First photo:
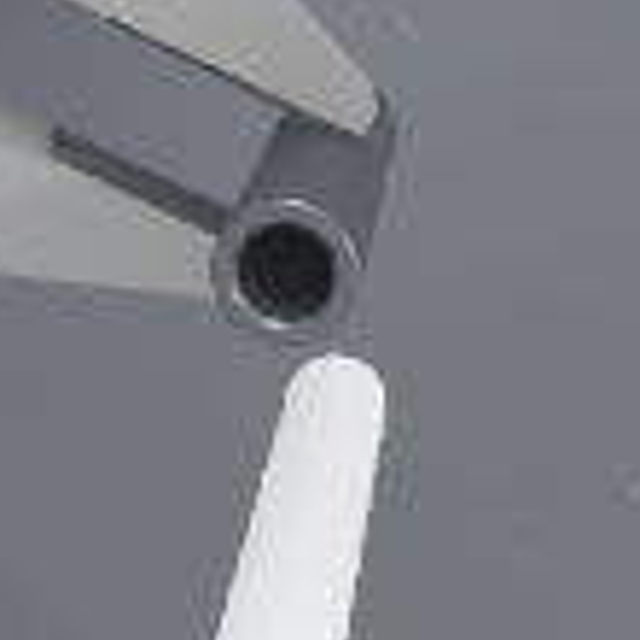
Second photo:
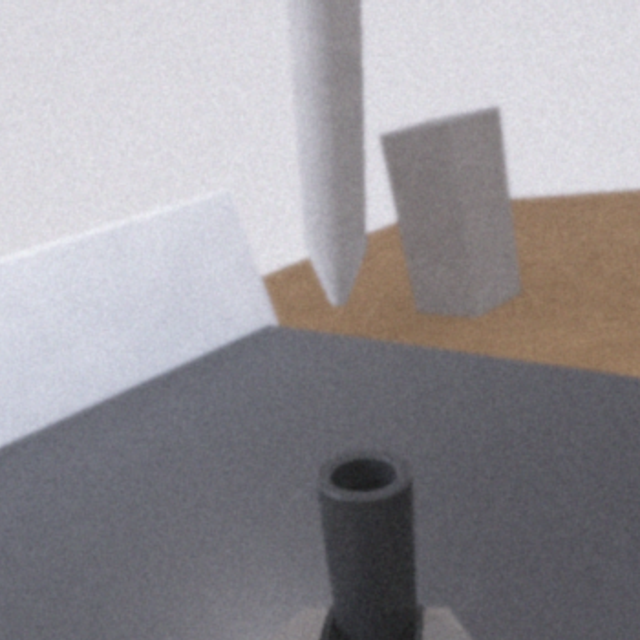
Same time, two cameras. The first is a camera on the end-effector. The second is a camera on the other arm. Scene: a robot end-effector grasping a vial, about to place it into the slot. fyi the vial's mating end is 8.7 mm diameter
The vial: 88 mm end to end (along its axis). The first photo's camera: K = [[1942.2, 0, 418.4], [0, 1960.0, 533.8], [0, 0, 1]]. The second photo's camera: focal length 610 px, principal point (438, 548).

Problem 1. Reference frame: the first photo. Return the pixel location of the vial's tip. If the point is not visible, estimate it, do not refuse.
(344, 368)

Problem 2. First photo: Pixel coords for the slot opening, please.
(284, 275)

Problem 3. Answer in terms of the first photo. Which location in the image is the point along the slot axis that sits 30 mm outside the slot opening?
(246, 374)

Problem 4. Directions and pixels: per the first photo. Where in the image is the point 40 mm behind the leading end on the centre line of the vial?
(296, 576)

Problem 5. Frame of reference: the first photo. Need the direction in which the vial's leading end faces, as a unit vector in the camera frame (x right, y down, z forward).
[0.05, -0.46, 0.89]

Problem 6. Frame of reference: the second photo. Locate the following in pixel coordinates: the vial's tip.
(338, 303)

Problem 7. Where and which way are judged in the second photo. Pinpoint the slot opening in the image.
(363, 472)

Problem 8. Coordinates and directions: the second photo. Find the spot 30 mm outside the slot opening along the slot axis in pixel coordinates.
(346, 272)

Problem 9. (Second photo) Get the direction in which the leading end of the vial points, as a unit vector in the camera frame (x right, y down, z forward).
[-0.05, 0.80, 0.60]

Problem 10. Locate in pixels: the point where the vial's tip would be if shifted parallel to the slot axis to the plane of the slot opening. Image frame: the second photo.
(353, 447)

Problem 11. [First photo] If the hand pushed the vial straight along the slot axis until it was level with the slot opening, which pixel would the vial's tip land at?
(364, 290)

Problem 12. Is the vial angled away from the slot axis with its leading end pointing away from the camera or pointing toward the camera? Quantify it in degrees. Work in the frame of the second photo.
Toward, 1°

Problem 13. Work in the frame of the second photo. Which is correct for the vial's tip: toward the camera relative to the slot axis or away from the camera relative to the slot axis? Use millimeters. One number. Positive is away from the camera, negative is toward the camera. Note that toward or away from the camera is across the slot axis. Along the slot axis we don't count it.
8

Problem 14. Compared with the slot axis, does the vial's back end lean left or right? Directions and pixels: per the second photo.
Right

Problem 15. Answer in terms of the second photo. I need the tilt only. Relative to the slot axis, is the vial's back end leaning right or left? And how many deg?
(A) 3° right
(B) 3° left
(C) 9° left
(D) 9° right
A

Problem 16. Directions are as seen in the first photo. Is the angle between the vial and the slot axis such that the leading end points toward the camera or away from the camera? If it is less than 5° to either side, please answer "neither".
neither

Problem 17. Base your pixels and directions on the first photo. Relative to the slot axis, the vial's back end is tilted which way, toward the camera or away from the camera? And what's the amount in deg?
Away, 3°
